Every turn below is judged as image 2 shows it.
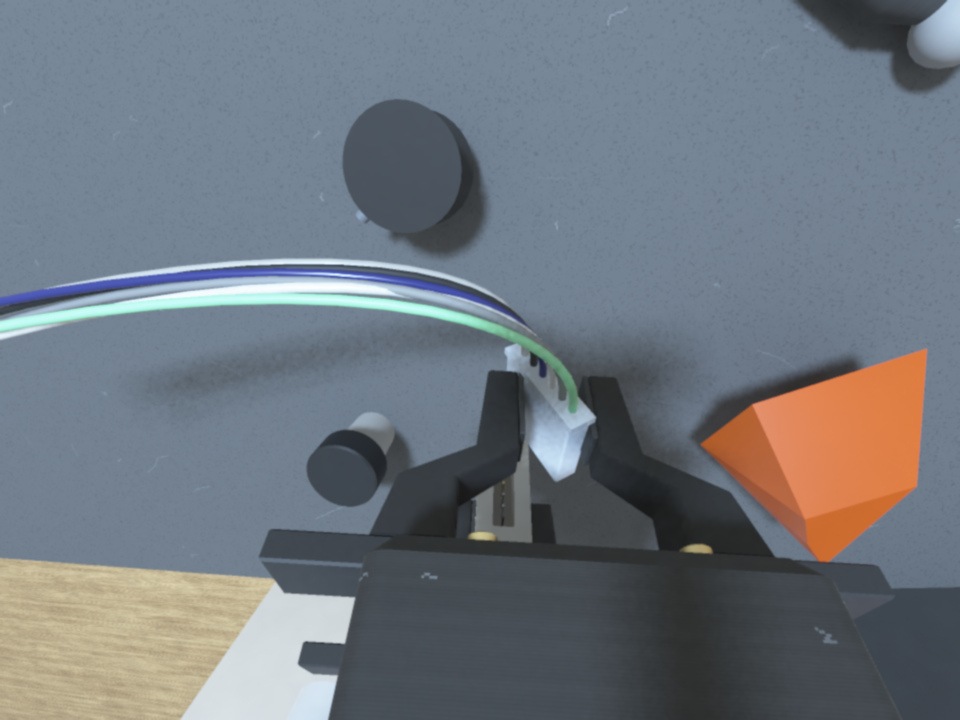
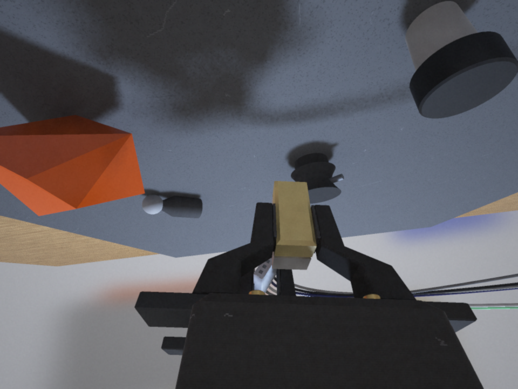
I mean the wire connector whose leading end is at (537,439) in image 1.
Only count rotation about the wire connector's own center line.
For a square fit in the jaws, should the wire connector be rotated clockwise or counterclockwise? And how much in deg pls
31° counterclockwise
